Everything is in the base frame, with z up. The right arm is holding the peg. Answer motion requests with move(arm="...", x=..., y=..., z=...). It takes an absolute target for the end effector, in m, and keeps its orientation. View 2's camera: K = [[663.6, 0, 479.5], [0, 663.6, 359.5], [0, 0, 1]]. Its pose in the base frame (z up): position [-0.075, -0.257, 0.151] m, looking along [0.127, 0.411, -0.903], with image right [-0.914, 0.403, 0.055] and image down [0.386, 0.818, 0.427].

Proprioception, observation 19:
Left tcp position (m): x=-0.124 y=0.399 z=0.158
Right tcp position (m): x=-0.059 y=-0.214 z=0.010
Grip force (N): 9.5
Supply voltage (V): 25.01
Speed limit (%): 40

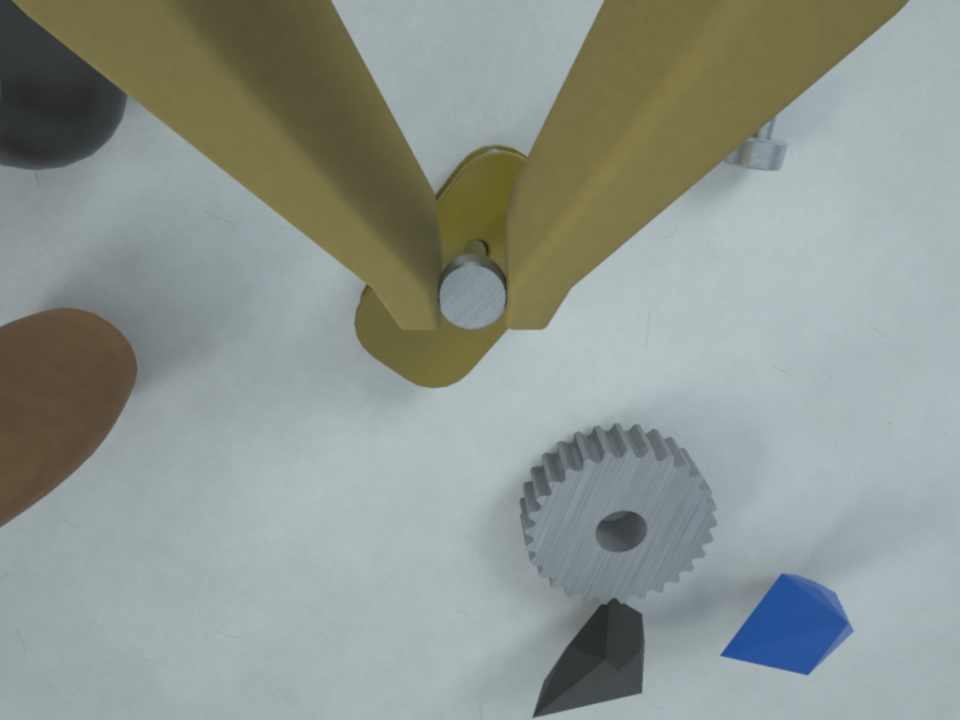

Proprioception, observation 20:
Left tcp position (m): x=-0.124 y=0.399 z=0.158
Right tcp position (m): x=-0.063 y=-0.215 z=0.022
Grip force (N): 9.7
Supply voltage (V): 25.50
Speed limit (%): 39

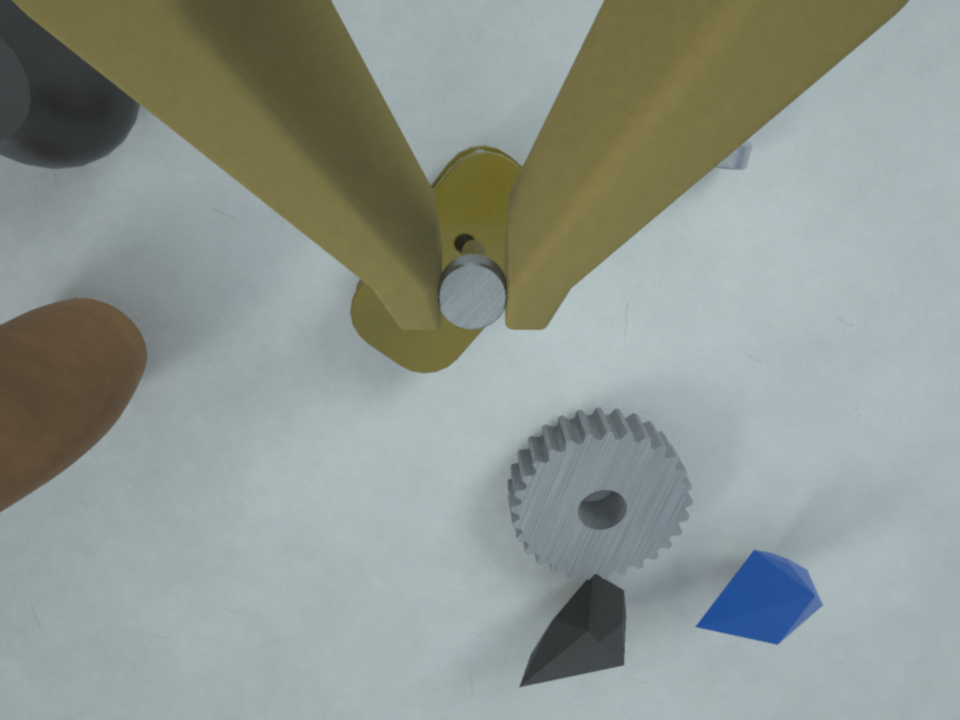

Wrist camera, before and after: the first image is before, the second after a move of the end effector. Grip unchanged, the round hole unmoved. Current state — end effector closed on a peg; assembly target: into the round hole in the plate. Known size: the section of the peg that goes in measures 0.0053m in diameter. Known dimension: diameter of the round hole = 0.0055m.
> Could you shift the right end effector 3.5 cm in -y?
move(arm="right", x=-0.063, y=-0.250, z=0.022)
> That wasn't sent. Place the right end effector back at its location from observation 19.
move(arm="right", x=-0.059, y=-0.214, z=0.010)
